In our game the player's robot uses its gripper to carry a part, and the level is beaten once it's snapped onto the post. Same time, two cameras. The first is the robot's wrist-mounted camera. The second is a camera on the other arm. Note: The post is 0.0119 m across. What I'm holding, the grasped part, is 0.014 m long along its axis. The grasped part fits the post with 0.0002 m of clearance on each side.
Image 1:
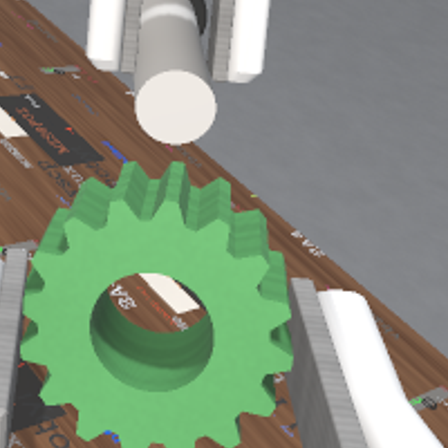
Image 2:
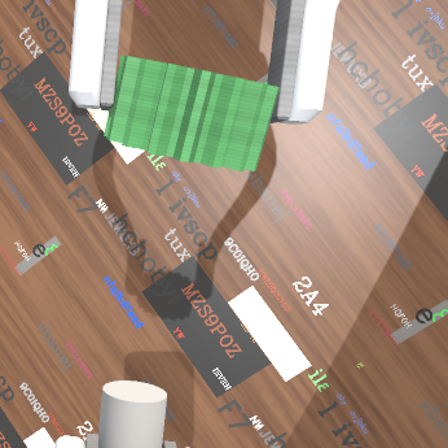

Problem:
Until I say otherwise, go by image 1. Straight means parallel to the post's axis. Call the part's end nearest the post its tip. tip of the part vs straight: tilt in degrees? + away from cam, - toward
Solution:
+10°

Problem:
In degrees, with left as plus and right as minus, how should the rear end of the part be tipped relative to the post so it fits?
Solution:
-5°

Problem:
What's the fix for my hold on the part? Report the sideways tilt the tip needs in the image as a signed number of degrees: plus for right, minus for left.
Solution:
-5°

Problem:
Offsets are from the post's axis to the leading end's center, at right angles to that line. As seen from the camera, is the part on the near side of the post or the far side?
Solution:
far

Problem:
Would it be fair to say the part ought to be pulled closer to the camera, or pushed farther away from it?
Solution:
pulled
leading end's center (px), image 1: [160, 279]
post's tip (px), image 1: [175, 107]
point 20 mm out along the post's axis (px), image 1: [184, 167]
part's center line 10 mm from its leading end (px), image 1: [153, 316]
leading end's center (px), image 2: [179, 151]
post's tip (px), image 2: [134, 391]
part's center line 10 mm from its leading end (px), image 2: [193, 95]
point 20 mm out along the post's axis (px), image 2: [145, 284]
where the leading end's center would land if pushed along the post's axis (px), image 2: [155, 388]
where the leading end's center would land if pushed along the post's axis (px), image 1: [147, 120]

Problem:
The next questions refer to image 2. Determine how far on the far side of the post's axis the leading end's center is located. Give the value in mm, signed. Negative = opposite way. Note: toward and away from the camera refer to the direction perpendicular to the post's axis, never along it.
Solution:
2.9

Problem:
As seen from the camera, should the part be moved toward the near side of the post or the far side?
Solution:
near

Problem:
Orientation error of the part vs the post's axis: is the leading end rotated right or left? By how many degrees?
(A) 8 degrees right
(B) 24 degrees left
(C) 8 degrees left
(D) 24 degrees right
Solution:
C
